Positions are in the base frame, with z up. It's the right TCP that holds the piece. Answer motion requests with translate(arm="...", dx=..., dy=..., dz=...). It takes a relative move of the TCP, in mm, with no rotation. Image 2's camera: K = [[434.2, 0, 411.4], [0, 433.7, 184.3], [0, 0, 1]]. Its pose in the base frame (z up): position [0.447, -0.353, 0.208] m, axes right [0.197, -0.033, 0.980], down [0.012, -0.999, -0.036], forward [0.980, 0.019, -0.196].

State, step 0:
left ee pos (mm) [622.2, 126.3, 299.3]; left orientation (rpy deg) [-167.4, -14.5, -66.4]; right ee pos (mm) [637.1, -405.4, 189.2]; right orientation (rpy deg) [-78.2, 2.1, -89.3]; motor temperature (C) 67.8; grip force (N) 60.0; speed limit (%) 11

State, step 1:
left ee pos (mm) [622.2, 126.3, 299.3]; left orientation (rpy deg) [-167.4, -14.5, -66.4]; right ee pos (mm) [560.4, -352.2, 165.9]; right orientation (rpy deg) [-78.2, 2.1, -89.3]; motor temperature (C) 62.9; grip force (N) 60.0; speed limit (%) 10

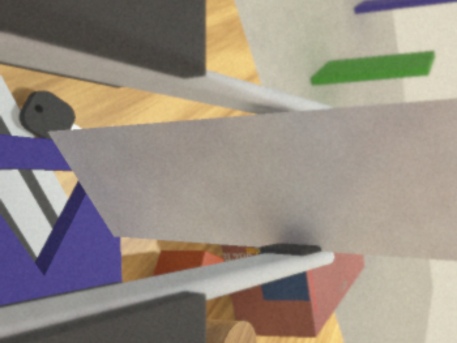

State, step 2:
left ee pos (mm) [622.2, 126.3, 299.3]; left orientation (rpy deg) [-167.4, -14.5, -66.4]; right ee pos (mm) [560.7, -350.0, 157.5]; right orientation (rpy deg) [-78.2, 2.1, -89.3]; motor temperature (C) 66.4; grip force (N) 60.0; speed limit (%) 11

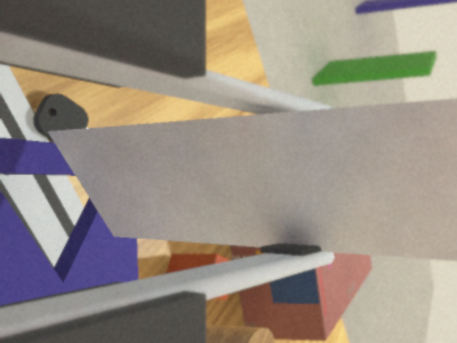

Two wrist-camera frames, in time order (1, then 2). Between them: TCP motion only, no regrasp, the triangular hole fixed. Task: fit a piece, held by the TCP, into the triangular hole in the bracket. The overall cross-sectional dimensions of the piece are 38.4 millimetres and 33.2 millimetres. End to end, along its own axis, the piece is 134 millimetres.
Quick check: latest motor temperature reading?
66.4 C

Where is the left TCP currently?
[622.2, 126.3, 299.3]

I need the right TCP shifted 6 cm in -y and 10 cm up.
translate(arm="right", dx=0.0, dy=-60.0, dz=100.0)

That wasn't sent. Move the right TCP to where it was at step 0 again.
translate(arm="right", dx=76.4, dy=-55.4, dz=31.7)
